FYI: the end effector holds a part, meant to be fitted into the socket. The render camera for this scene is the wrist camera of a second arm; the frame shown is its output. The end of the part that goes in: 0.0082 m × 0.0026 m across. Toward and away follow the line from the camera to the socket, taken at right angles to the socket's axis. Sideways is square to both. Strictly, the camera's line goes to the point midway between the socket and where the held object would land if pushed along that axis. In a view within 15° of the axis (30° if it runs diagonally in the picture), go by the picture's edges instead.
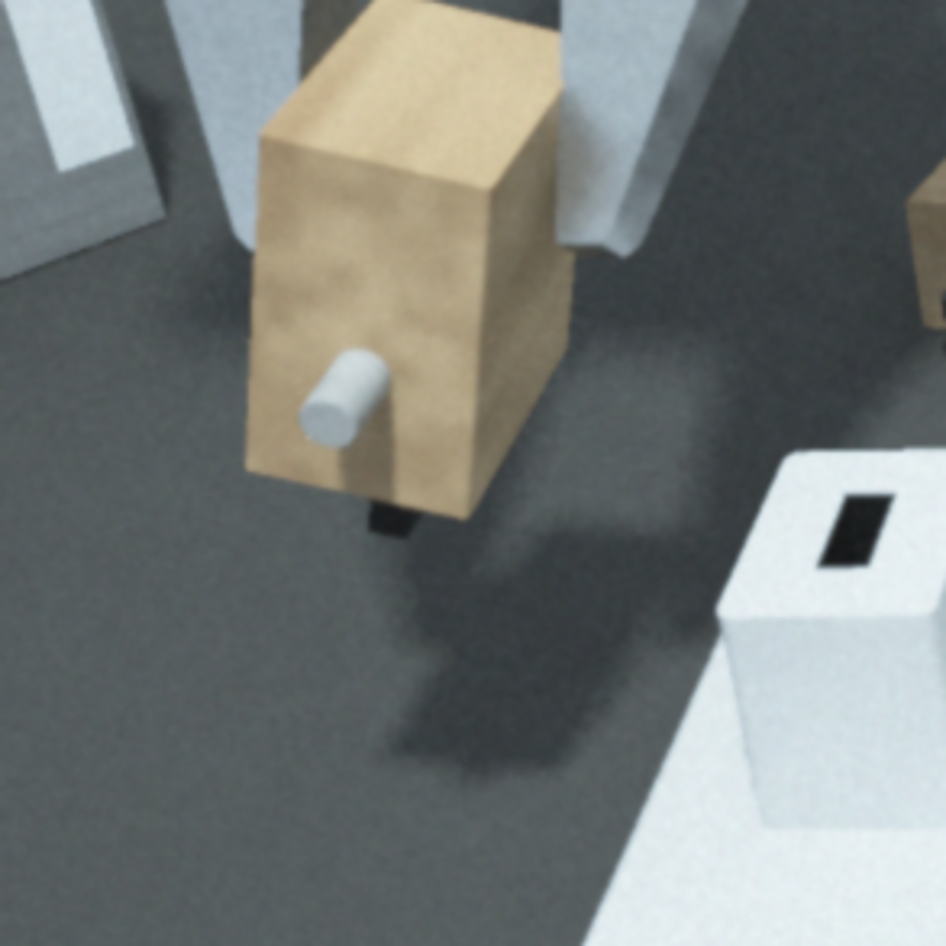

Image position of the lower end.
(408, 502)
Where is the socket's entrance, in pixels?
(856, 529)
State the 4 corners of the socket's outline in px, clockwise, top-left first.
(844, 492), (898, 491), (869, 568), (813, 569)
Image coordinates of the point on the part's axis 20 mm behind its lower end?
(423, 267)
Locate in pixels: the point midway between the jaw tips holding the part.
(439, 254)
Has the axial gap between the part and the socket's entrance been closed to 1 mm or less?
yes
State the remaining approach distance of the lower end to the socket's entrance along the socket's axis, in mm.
0.7 mm
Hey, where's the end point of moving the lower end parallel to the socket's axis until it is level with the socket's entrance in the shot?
(411, 511)
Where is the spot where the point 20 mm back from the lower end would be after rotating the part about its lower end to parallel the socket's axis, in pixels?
(340, 249)
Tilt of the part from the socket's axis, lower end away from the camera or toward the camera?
away
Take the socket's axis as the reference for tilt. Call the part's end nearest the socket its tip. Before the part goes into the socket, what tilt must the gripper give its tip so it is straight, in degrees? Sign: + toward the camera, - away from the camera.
+10°
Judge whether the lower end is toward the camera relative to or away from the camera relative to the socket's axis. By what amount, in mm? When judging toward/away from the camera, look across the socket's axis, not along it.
15.5 mm away
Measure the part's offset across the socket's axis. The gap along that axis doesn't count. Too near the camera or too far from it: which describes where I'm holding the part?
Too far from it.
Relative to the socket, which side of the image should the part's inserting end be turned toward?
Right
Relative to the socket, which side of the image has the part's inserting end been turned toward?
Left
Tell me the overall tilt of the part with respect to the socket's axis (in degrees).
17
